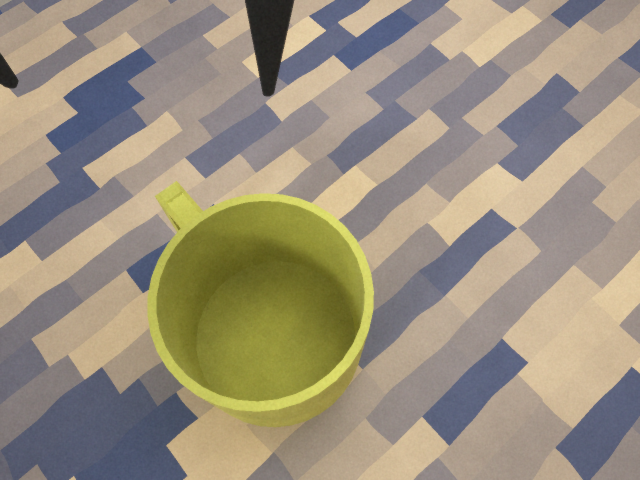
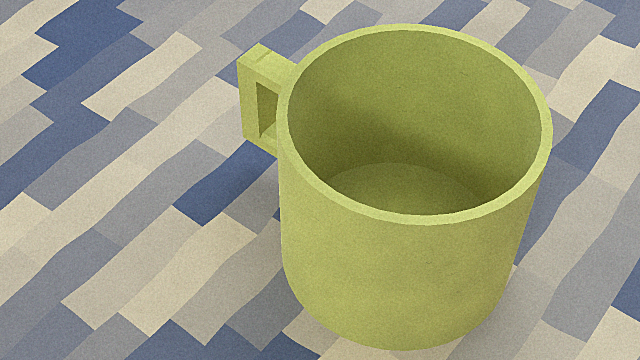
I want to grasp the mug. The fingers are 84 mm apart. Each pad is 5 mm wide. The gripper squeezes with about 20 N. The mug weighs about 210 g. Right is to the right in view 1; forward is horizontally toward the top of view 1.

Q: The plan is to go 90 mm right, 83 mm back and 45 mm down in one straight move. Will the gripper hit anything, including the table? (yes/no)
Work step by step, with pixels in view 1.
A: Path of the gripper's tip: (139, 87) to (401, 357)
Height above the table: 128 mm to 83 mm
Nothing is in the way.
Answer: no
